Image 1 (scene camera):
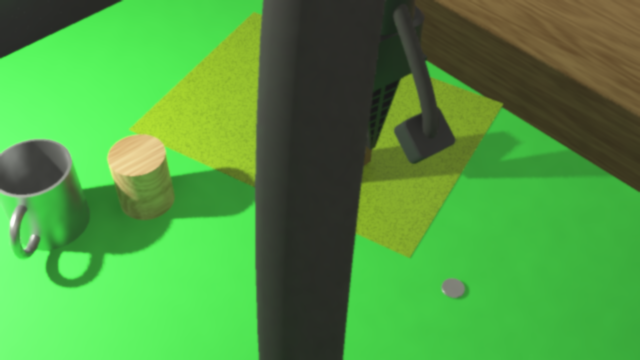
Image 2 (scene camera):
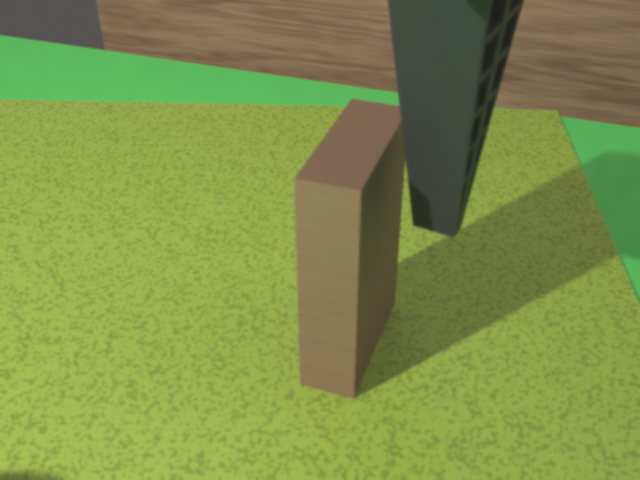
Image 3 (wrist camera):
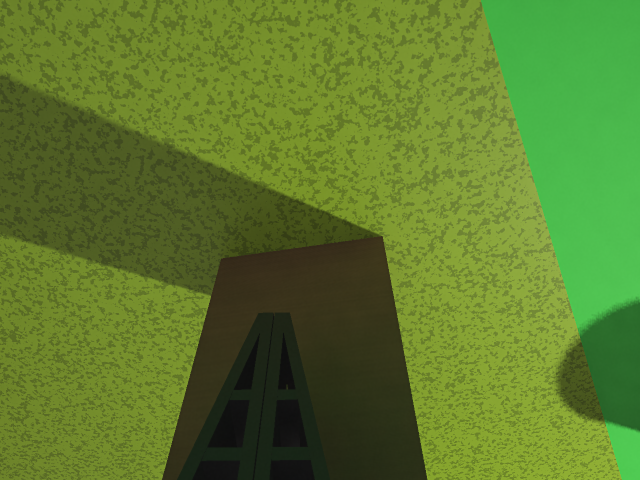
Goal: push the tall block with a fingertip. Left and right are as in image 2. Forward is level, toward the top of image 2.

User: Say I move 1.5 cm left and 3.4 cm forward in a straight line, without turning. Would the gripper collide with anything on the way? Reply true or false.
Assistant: true
